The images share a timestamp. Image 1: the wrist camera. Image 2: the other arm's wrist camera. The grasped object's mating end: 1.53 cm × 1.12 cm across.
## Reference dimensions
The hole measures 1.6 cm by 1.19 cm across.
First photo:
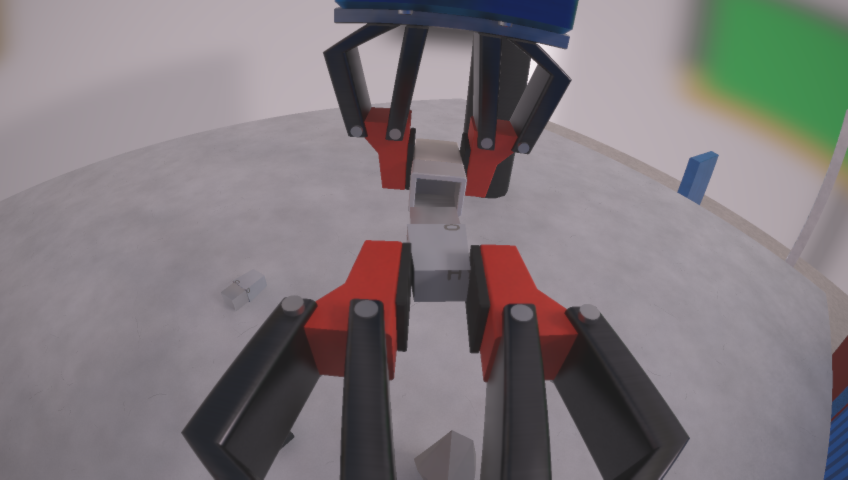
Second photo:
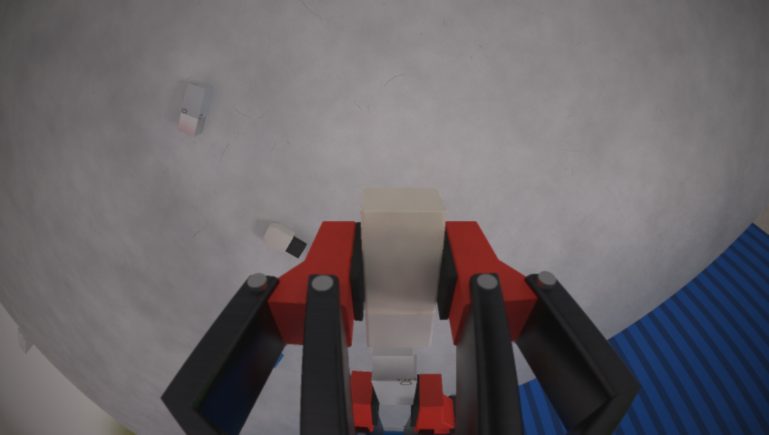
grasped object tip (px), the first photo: x=431, y=220
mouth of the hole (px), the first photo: x=436, y=195
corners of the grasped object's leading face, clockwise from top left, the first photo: x=410, y=206, x=454, y=207, x=451, y=234, x=410, y=234
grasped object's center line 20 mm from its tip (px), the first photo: x=436, y=253
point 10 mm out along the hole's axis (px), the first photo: x=437, y=207
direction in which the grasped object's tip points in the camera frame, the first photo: [-0.05, -0.53, 0.85]
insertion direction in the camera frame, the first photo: [0.02, -0.53, 0.85]
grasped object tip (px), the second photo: x=392, y=345
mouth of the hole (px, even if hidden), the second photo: x=398, y=330
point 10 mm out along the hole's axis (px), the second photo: x=397, y=349
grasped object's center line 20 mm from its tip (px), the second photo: x=395, y=376
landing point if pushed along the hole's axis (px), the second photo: x=393, y=322
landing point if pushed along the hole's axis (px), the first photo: x=431, y=205
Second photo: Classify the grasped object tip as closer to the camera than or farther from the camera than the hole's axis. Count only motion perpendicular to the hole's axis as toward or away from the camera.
farther
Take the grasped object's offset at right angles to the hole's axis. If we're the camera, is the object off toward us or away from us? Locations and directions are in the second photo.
away from us
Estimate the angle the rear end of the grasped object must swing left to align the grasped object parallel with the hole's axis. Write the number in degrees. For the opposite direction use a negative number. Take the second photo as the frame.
4
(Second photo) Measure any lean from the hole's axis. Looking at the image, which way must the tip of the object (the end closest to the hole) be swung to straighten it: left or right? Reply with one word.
right
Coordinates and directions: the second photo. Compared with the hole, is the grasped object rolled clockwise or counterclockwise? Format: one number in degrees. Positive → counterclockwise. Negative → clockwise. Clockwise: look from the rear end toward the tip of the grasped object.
3
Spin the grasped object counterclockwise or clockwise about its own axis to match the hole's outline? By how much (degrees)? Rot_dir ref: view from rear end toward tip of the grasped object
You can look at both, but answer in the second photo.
3° clockwise
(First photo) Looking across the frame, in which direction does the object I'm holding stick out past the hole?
To the left.
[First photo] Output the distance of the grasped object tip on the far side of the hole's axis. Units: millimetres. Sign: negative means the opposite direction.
3.8
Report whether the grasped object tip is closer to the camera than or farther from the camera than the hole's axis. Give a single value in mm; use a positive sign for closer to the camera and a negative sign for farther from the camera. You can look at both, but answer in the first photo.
-3.8
